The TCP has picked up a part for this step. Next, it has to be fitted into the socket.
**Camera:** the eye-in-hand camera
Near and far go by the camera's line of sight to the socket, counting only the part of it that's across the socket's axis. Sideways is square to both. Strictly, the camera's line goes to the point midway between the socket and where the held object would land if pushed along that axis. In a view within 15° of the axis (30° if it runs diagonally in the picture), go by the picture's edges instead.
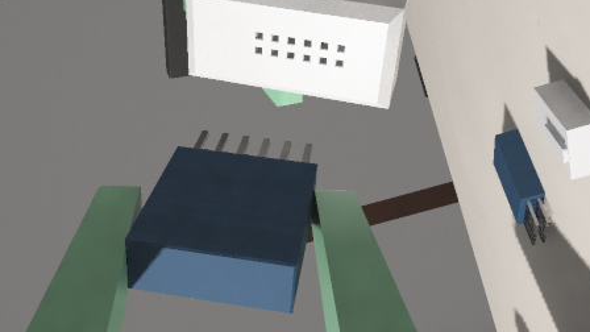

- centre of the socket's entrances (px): (298, 49)
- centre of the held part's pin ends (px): (256, 148)
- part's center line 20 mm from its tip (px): (232, 213)
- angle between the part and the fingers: 11°
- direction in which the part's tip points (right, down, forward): [0.18, -0.48, 0.86]
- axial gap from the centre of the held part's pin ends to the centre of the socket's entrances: 38 mm
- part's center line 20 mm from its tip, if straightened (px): (218, 226)
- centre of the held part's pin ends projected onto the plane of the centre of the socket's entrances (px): (306, 44)

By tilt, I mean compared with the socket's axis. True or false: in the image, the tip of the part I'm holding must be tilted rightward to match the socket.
True

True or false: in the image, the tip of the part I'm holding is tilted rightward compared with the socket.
False

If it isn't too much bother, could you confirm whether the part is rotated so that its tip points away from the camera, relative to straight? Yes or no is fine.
Yes

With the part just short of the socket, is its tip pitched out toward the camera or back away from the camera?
Back away from the camera

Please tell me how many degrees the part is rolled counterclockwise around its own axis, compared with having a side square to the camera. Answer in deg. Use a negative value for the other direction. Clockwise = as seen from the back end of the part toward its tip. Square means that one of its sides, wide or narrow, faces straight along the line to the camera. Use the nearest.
15

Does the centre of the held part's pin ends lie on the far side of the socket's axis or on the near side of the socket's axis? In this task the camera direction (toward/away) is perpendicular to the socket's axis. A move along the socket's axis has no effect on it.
near side

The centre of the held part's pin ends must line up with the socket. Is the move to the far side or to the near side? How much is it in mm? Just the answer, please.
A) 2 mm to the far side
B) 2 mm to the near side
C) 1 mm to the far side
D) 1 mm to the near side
A

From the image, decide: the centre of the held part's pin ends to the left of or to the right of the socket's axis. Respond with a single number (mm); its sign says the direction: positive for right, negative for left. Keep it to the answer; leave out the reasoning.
1

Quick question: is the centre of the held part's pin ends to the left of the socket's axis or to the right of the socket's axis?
right
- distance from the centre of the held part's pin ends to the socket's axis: 2 mm
